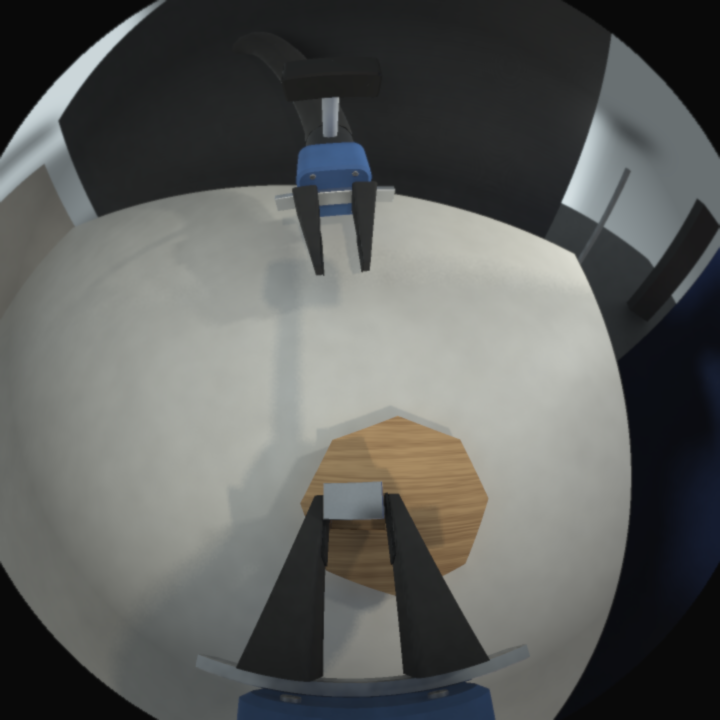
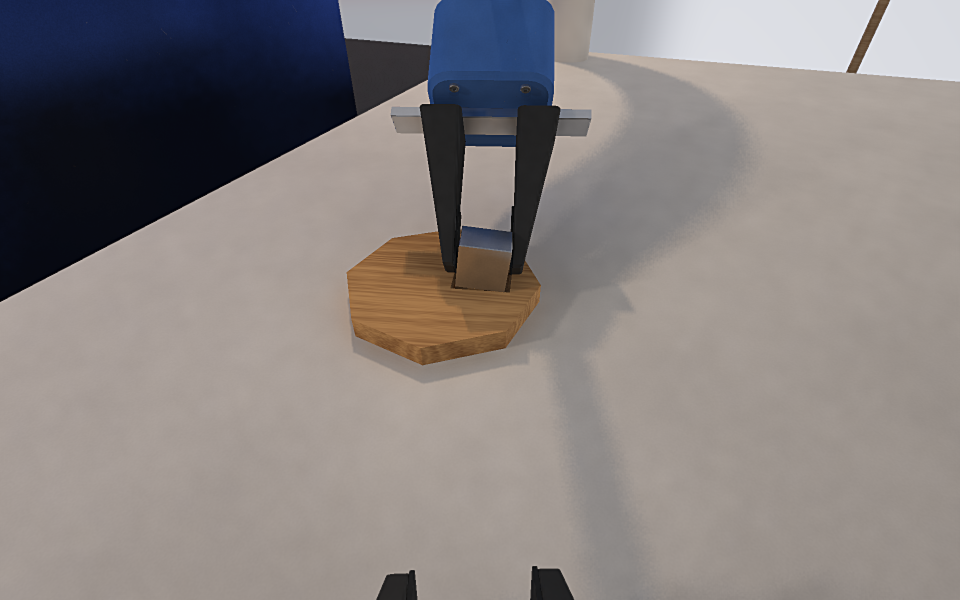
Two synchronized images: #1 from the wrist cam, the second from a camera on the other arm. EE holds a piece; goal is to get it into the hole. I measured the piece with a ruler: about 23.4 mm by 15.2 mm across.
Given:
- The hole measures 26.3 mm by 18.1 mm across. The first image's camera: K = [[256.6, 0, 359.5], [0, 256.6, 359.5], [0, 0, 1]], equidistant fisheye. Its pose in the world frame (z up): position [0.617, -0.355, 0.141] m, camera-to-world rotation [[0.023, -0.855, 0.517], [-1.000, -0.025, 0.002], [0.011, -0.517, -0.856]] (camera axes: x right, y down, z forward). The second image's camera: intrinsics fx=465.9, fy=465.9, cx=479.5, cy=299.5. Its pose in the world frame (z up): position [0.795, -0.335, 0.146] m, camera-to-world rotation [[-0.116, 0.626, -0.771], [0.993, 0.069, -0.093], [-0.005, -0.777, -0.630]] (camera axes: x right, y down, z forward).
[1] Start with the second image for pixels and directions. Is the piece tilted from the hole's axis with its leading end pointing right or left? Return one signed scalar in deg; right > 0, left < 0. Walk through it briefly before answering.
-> Leading end at (480, 279)
20 mm back along its center line: (485, 246)
If it were straight, that would be at (480, 243)
The difference has a component of 4.9 px right
At about 2.2 px/mm, that's 4.9 / 2.2 = 2.2 mm
Its rear end leans asin(2.2 / 20) = 6° that way, so its leading end points left
Answer: -6
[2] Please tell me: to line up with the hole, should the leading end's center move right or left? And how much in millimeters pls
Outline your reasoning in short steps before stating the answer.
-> Leading end at (480, 279), hole at (482, 277)
Gap along the axis ≈ 2.1 mm
Pushed straight in, it lands at (480, 282)
Its miss has a component of 1.6 px left
Scale that way ≈ 2.05 px/mm
Offset = 1.6 / 2.05 = 0.8 mm
Answer: Right, 0.8 mm
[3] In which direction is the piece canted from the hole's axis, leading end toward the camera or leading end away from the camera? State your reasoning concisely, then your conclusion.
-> Leading end at (480, 279)
20 mm back along its center line: (485, 246)
If it were straight, that would be at (480, 243)
The difference has a component of 2.2 px toward the camera
At about 1.19 px/mm, that's 2.2 / 1.19 = 1.8 mm
Its rear end leans asin(1.8 / 20) = 5° that way, so its leading end points away from the camera
Answer: Away
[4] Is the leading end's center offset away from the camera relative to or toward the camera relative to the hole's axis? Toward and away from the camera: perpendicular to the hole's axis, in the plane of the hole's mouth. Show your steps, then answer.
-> Leading end at (480, 279), hole at (482, 277)
Gap along the axis ≈ 2.1 mm
Pushed straight in, it lands at (480, 282)
Its miss has a component of 4.9 px toward the camera
Scale that way ≈ 1.22 px/mm
Offset = 4.9 / 1.22 = 4.0 mm
Answer: Toward
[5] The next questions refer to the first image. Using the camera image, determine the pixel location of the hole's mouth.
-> (358, 512)
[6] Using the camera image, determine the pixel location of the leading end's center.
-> (359, 504)
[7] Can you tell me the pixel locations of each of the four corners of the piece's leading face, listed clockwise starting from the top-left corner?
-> (335, 490), (383, 488), (384, 518), (335, 520)
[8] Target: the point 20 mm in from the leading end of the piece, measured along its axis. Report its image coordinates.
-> (354, 501)
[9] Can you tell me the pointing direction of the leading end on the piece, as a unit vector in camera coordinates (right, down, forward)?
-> [0.11, 0.58, 0.81]
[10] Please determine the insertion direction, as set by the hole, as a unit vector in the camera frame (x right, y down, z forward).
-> [-0.01, 0.52, 0.86]
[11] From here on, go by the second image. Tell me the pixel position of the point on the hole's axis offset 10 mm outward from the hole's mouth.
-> (482, 261)
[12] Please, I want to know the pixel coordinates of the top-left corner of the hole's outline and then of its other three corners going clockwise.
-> (458, 265), (510, 268), (507, 290), (452, 287)
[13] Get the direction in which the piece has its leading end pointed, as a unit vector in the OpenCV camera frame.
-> [-0.11, 0.71, 0.69]
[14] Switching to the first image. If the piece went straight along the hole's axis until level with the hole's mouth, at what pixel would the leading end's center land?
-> (359, 504)
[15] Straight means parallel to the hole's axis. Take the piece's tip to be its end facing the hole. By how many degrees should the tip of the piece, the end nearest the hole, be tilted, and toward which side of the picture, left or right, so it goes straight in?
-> 7° to the left
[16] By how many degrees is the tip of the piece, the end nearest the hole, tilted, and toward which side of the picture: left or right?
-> 7° to the right
